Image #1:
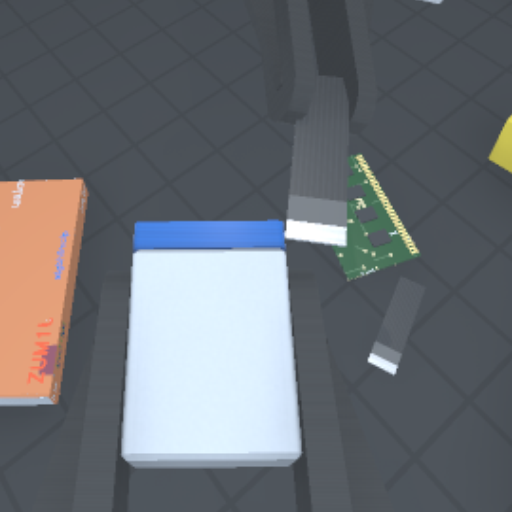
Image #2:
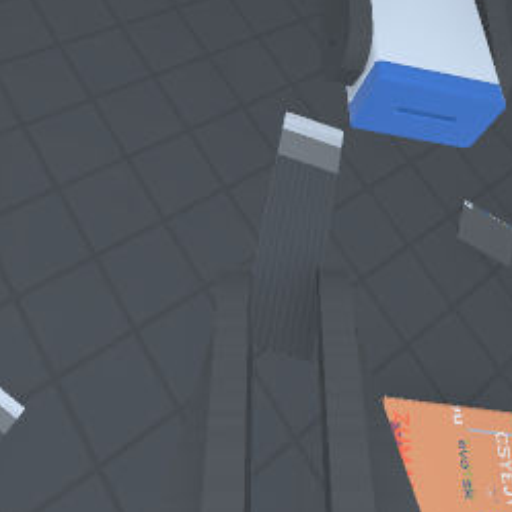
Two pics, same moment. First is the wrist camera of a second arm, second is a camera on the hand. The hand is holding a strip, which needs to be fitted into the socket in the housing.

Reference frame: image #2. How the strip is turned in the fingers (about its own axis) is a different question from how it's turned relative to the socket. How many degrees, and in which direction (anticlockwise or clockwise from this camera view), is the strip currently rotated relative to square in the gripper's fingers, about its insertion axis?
19°, clockwise
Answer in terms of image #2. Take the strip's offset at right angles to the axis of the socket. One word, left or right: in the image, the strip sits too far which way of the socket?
left
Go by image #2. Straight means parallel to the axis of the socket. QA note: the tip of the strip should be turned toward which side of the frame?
Left
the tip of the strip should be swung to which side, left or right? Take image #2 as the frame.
left
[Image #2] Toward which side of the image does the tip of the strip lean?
Right
